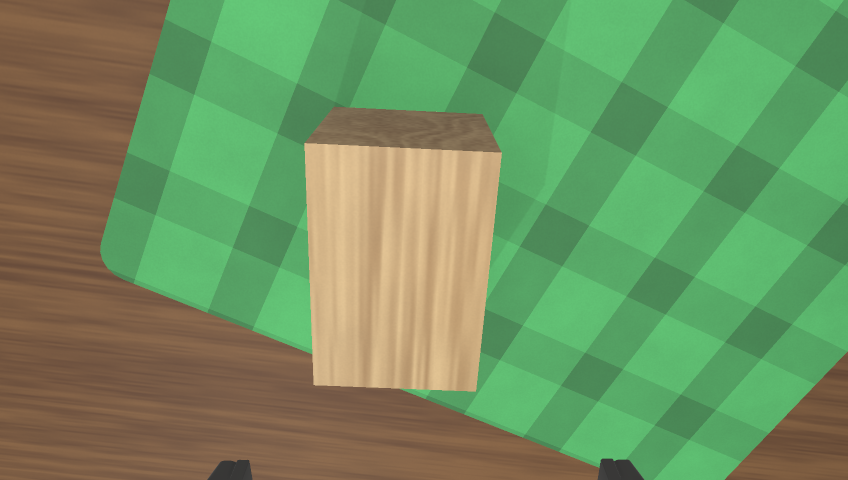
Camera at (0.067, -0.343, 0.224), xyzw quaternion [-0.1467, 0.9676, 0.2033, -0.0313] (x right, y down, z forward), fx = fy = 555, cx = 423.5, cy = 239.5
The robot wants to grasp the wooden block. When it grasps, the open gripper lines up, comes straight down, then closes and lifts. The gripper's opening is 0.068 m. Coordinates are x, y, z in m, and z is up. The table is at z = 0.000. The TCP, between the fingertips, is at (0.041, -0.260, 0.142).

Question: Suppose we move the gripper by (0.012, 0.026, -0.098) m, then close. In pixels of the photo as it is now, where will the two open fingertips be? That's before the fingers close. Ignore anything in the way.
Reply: (283, 310) and (465, 309)

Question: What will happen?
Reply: A finger hits the wooden block on the way in.
